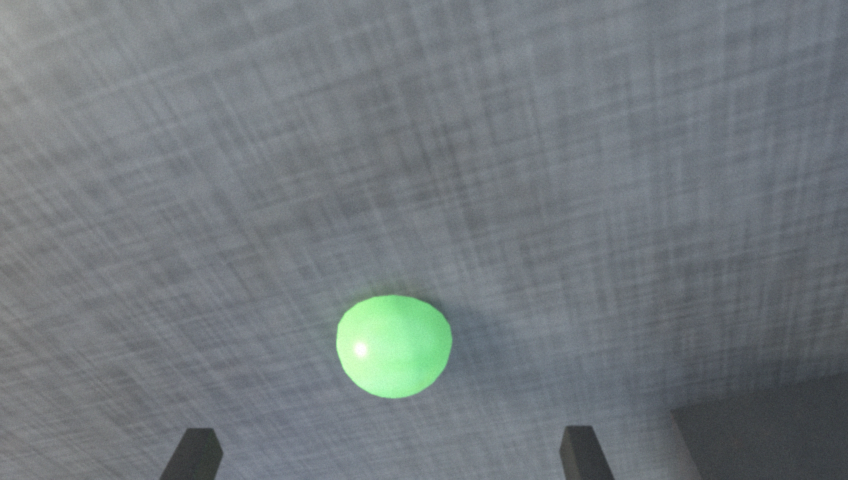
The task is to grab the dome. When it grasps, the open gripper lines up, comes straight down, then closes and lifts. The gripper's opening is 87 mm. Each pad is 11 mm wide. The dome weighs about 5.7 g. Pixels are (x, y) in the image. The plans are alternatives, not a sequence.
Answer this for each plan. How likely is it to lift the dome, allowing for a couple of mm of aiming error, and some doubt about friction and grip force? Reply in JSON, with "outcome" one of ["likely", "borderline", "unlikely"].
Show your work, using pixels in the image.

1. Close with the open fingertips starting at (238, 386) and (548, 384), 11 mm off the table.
Way in: clear.
The fingers overlap it by 5 mm from their tips.
They meet a corner or a slope.
That's too steep for friction to hold.
Answer: {"outcome": "unlikely"}

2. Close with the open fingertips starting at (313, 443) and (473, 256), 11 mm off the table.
Way in: clear.
The fingers overlap it by 5 mm from their tips.
They meet a corner or a slope.
That's too steep for friction to hold.
Answer: {"outcome": "unlikely"}
